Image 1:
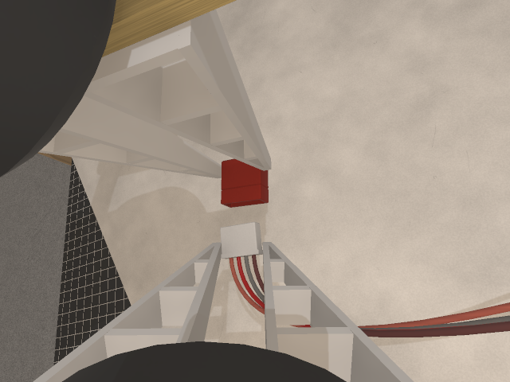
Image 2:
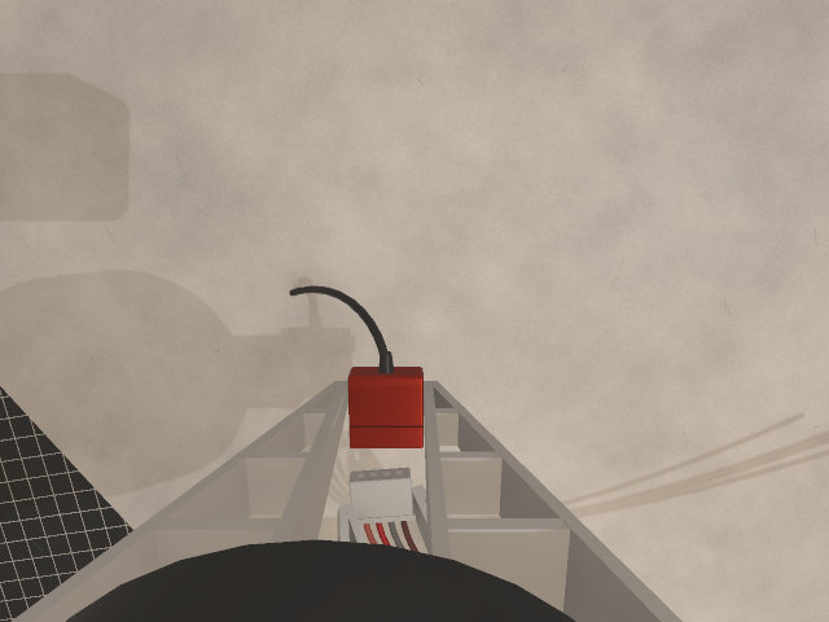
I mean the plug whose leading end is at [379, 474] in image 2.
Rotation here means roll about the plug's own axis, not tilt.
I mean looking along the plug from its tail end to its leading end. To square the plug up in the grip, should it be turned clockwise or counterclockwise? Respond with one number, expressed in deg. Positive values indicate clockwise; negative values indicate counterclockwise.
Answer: 24
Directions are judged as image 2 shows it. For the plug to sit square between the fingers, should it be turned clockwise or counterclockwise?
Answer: counterclockwise
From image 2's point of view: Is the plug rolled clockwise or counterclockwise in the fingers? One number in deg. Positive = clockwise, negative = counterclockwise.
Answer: 24
